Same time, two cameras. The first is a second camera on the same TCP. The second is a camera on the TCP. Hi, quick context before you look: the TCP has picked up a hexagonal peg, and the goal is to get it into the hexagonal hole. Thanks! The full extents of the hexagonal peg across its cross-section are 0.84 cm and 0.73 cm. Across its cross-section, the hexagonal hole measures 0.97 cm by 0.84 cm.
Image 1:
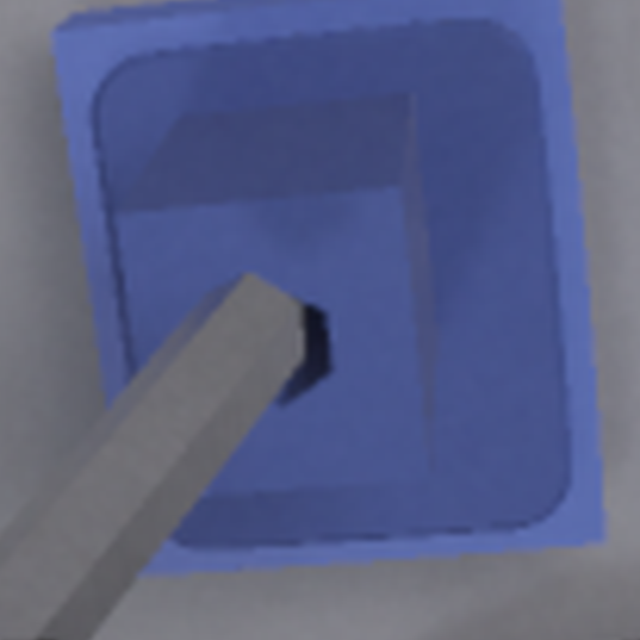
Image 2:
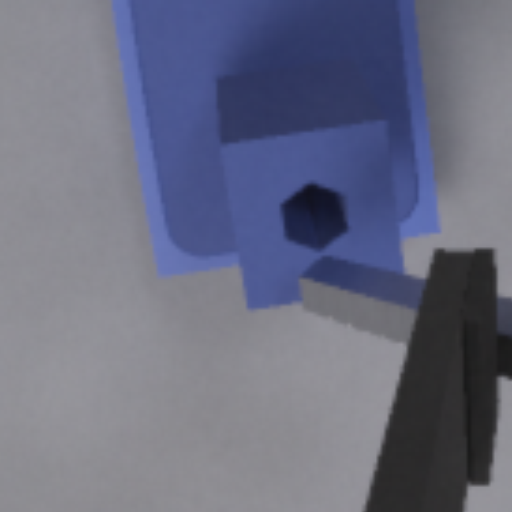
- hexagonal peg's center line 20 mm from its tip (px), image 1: (137,471)
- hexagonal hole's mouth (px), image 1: (274,347)
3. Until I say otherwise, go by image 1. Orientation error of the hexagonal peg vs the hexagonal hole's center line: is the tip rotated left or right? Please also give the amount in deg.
13 degrees right
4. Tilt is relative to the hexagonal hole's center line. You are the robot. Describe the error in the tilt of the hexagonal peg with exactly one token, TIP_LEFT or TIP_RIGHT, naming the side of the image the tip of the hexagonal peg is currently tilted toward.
TIP_RIGHT
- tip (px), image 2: (327,287)
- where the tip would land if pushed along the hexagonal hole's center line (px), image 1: (269,280)
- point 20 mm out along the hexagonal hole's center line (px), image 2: (330,271)
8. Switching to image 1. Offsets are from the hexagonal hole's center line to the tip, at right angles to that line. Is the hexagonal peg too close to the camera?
Yes.
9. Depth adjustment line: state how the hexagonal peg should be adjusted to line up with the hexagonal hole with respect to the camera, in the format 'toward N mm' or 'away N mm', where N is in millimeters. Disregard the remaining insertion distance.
away 5.0 mm
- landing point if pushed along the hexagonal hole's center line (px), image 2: (319,255)
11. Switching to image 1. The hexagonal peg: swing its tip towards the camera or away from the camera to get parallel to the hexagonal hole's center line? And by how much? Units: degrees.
18 degrees away
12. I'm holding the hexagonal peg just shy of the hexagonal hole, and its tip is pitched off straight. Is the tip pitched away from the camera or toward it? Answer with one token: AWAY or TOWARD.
TOWARD
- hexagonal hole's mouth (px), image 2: (315,217)
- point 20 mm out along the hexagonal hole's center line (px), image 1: (249,432)
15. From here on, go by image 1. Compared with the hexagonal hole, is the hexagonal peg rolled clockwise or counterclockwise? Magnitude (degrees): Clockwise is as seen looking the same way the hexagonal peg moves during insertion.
3 degrees clockwise
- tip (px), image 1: (255,323)
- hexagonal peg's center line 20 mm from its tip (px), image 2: (395,307)
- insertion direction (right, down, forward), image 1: [0.27, -0.31, 0.91]
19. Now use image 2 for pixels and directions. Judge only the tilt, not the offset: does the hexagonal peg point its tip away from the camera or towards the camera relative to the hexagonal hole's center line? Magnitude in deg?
10 degrees away
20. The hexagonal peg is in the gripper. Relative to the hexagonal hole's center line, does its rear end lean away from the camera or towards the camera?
towards
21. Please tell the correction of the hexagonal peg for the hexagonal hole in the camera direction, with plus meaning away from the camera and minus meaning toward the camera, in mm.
-5.3 mm
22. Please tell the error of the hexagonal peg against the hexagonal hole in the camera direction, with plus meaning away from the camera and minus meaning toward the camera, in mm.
+5.3 mm
